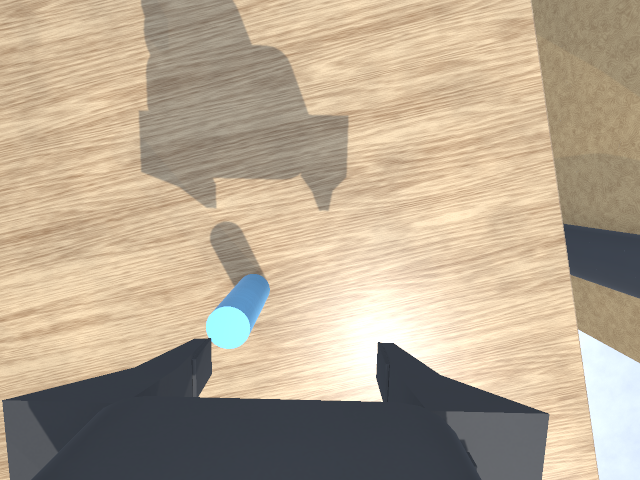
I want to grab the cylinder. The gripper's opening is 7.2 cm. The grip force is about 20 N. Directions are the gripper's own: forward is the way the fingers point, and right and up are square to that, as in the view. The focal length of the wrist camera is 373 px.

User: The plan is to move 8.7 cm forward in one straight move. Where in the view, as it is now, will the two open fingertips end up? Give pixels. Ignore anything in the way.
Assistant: (249, 297) and (357, 300)

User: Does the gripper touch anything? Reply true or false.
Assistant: true

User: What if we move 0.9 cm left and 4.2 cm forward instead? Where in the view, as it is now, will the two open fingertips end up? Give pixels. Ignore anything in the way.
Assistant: (217, 321) and (348, 324)

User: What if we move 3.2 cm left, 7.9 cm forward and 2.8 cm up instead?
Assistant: (196, 258) and (309, 261)

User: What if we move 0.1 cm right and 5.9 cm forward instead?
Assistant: (242, 312) and (363, 315)

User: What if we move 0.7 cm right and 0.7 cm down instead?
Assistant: (227, 371) and (391, 375)

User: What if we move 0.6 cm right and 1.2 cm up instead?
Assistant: (225, 330) and (392, 334)

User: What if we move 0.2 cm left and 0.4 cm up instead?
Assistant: (207, 346) and (373, 350)

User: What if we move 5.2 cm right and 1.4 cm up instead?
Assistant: (332, 327) and (499, 331)
